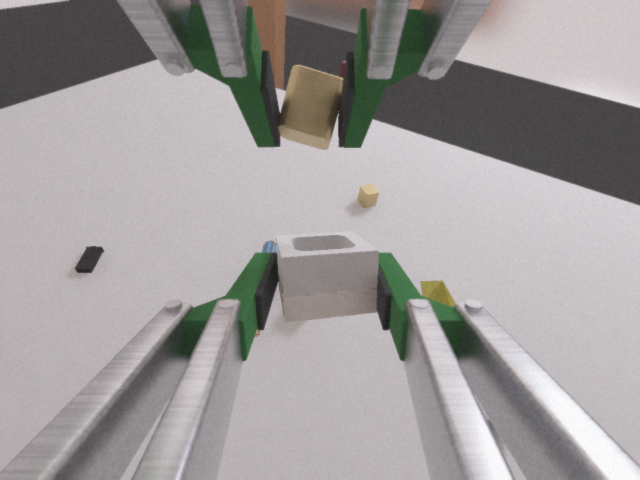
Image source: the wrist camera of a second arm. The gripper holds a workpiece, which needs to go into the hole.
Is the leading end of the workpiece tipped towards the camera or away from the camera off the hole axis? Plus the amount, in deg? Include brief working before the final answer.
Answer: If it were straight, the workpiece would be seen about 94° from end-on
It's seen about 102° from end-on
Its tail end leans 102 - 94 = 8° away from the camera, so its leading end points towards the camera
Answer: Towards, 8°
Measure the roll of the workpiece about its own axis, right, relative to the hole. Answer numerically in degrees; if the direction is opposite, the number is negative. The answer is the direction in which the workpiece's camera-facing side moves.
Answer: -10
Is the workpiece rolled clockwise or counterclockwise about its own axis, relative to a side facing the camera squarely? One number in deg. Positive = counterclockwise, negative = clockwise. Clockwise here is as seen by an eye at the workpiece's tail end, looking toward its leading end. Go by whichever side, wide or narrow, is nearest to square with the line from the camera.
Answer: -4
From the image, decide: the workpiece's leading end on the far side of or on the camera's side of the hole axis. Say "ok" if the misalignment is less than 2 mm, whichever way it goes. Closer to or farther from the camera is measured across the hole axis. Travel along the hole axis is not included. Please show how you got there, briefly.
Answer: Leading end at (303, 139), hole at (321, 242)
Gap along the axis ≈ 39.9 mm
Pushed straight in, it lands at (306, 236)
Its miss has a component of 6.3 px away from the camera
Scale that way ≈ 0.56 px/mm
Offset = 6.3 / 0.56 = 11.2 mm
Answer: Far side
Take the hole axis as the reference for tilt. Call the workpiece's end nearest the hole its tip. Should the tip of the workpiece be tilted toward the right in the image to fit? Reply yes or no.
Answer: yes
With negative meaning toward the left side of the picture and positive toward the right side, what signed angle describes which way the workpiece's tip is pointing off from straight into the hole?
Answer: -17°
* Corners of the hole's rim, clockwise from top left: (289, 237), (343, 234), (359, 247), (295, 251)
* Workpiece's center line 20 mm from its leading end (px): (317, 89)
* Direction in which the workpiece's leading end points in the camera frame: [-0.27, 0.96, 0.06]
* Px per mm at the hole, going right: 2.5
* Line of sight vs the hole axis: 76°
